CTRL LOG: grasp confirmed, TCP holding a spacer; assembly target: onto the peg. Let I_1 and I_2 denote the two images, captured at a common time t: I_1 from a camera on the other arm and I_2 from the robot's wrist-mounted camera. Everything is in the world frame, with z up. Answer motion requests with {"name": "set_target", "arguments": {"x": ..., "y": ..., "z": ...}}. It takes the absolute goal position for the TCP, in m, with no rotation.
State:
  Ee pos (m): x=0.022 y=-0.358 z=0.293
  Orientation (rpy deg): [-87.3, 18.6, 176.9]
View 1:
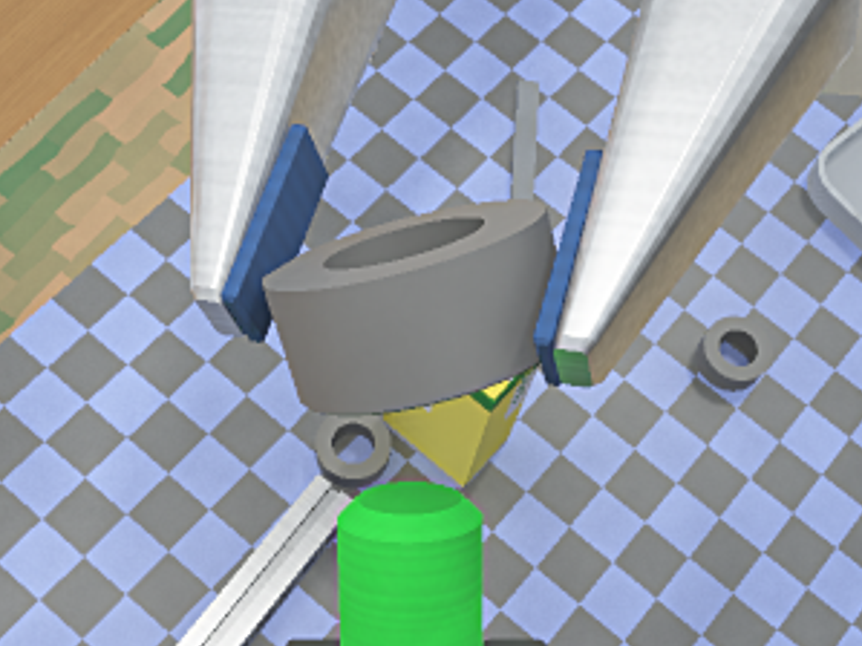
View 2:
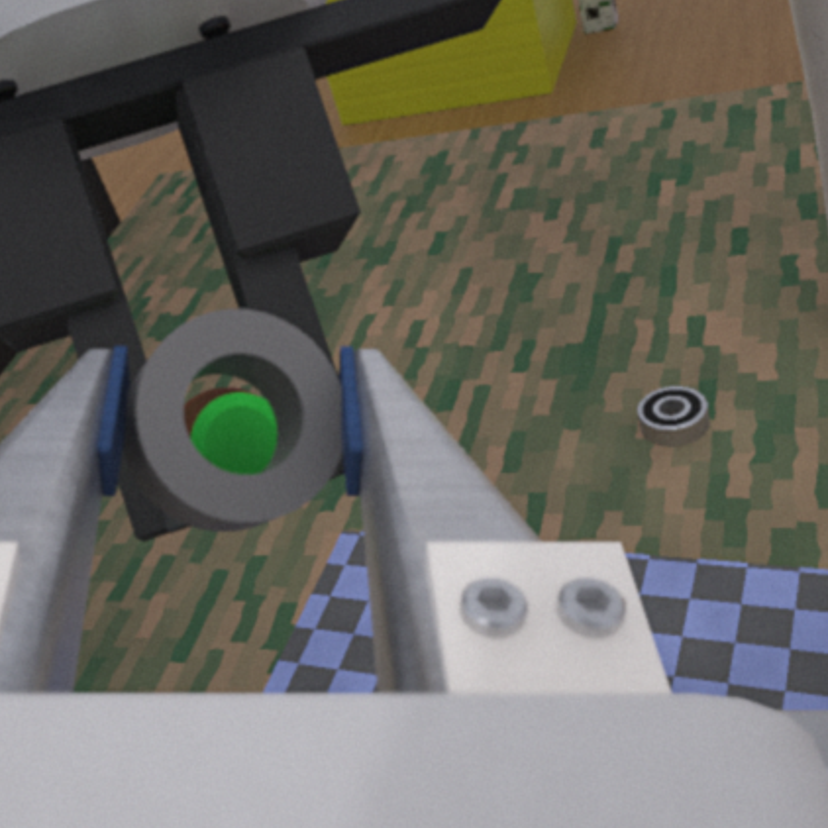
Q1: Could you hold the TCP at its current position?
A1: {"name": "set_target", "arguments": {"x": 0.022, "y": -0.358, "z": 0.293}}
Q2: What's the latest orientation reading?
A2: [-87.3, 18.6, 176.9]
